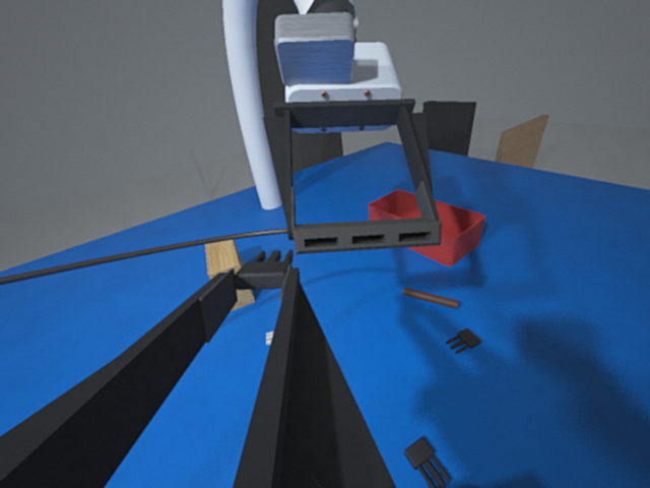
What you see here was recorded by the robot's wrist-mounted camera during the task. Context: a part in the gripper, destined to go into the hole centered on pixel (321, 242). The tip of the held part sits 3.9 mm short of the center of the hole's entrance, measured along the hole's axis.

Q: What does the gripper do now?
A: Swing the part's tail end 5° right and 6° toward the top of the picture, pivoting on its leading end. Move the part 24.5 mm right and 5.6 mm toward the top of the picture. Then slide it straight in.
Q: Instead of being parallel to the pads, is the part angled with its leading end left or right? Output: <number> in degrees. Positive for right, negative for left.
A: 6
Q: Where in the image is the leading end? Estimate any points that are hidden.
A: (277, 254)
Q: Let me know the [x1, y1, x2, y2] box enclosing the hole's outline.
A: [303, 236, 338, 247]
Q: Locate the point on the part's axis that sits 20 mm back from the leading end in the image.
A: (269, 267)
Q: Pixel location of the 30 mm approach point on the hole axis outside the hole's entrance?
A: (324, 253)
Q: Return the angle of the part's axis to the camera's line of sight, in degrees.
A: 23°
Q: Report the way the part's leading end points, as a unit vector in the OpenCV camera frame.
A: [0.02, -0.31, 0.95]
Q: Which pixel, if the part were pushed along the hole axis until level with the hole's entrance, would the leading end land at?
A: (278, 252)
